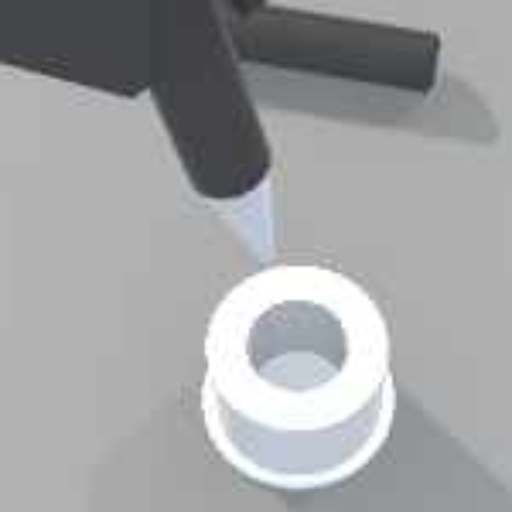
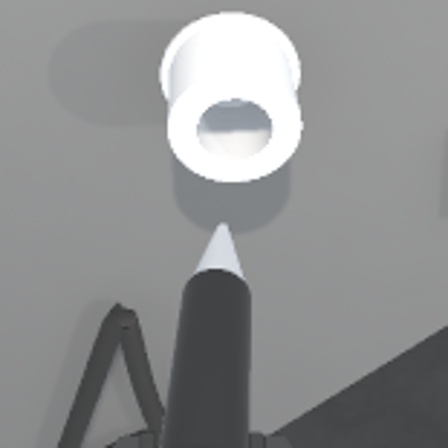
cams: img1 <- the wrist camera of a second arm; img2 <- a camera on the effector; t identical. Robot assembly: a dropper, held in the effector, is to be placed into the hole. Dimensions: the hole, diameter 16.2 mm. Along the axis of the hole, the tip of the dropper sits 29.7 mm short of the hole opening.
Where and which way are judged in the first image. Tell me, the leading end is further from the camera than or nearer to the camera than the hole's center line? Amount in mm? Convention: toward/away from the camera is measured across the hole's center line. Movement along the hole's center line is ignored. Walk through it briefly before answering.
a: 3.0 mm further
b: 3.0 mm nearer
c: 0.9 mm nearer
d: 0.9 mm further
The first image: leading end at (267, 256), hole at (297, 345)
The second image: leading end at (222, 228), hole at (234, 130)
Let g be the gap along the axis, d the offset away from the first image's camera, and s the offset to the right in the first image
s ≈ -3.9 mm
In the first image it looks 12.1 mm out along the axis: 0.44 g + 0.9 d + 0.02 s = 12.1
In the second image it looks 16.7 mm out along the axis: 0.62 g - 0.57 d + 0.54 s = 16.7
Solving: g = 29.5 mm, d = -0.9 mm
So: c

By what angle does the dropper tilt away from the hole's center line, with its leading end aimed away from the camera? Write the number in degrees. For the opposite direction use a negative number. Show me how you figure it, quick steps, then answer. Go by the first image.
Leading end at (267, 256)
30 mm back along its center line: (207, 109)
If it were straight, that would be at (259, 128)
The difference has a component of 25.2 px further from the camera
At about 7.24 px/mm, that's 25.2 / 7.24 = 3.5 mm
Its back end leans asin(3.5 / 30) = 7° that way, so its leading end points nearer to the camera
So: -7

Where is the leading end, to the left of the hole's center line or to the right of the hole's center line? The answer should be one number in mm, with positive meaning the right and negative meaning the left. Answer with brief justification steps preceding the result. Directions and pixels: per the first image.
Leading end at (267, 256), hole at (297, 345)
Gap along the axis ≈ 29.7 mm
Pushed straight in, it lands at (272, 351)
Its miss has a component of 24.8 px to the left
Scale that way ≈ 6.42 px/mm
Offset = 24.8 / 6.42 = 3.9 mm
So: -3.9

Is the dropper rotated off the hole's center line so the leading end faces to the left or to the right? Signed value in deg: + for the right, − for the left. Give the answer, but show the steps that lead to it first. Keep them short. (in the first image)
Leading end at (267, 256)
30 mm back along its center line: (207, 109)
If it were straight, that would be at (259, 128)
The difference has a component of 51.8 px to the left
At about 8.57 px/mm, that's 51.8 / 8.57 = 6.0 mm
Its back end leans asin(6.0 / 30) = 12° that way, so its leading end points to the right
So: 12
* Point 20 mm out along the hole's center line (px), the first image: (296, 283)
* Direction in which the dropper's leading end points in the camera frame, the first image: [0.19, 0.44, 0.88]
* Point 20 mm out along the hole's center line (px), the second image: (239, 197)
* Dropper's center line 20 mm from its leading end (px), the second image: (216, 300)
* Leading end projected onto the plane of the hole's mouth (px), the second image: (217, 124)

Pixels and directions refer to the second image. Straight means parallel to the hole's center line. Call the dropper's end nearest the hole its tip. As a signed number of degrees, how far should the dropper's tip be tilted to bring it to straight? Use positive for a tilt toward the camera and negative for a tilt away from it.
+13°

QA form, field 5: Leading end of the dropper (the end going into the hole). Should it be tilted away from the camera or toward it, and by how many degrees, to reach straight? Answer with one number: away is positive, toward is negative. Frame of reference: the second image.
-13°
